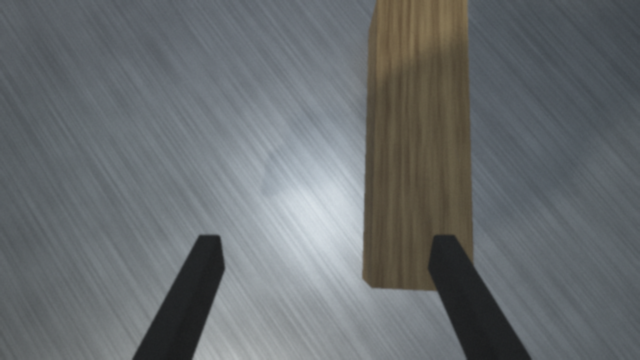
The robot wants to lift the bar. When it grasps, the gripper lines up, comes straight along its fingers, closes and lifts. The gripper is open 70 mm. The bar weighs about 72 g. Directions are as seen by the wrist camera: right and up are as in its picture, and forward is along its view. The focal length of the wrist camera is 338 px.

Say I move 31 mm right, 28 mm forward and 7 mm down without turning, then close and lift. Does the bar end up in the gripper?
Yes.

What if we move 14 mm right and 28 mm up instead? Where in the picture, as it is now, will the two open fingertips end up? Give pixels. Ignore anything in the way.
[265, 171] and [471, 171]

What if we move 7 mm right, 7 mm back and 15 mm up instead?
[239, 211] and [460, 211]
